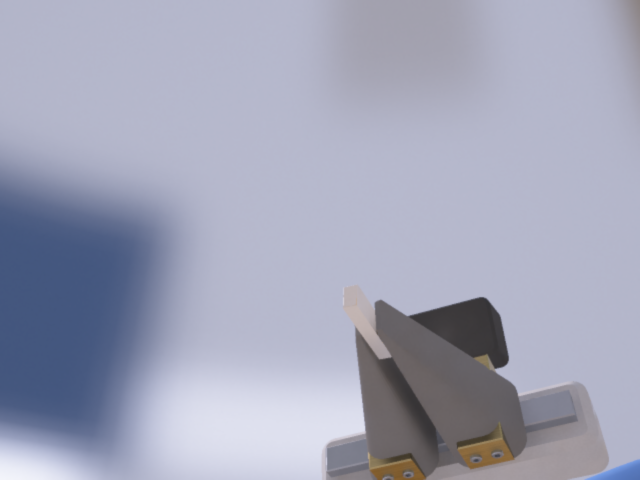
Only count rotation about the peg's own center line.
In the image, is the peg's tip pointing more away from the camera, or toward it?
toward

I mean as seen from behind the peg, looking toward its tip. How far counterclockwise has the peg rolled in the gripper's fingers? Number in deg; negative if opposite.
5

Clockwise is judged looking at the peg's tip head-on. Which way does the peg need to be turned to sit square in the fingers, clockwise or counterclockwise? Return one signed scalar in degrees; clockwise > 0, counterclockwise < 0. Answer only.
-5
